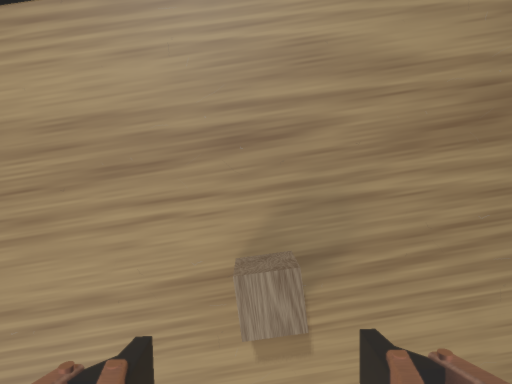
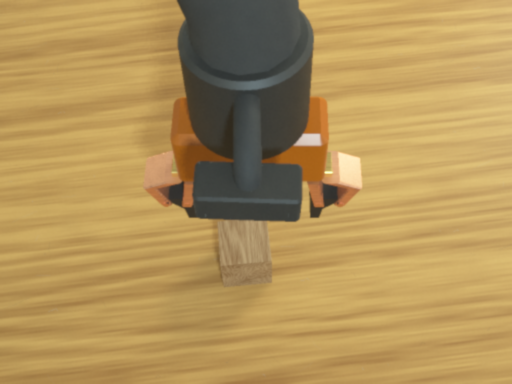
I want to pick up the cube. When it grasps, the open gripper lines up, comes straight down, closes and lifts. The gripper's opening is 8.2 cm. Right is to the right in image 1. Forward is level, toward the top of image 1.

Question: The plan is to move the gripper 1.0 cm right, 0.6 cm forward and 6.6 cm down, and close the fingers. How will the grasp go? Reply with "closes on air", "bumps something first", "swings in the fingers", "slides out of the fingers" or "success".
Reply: closes on air

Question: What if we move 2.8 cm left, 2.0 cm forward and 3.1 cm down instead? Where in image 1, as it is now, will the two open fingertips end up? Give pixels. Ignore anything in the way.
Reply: (112, 287) and (281, 282)

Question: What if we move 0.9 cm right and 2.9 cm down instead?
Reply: (190, 327) and (357, 322)

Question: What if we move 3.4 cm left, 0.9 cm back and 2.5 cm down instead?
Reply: (96, 351) and (270, 346)

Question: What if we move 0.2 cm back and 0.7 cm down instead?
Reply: (158, 358) and (353, 352)
